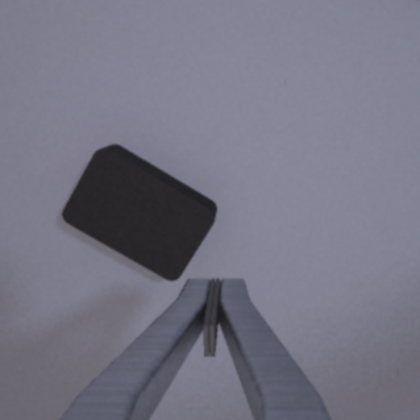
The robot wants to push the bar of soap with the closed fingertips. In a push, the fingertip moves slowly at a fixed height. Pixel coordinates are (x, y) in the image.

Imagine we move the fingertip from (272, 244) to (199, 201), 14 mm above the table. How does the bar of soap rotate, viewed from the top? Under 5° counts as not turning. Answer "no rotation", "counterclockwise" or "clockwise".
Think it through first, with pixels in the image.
In the image, it goes mostly left.
The center of mass is at (143, 211).
The push's line passes above the center of mass.
Pushing left, above the center of mass, turns it counterclockwise.
Answer: counterclockwise
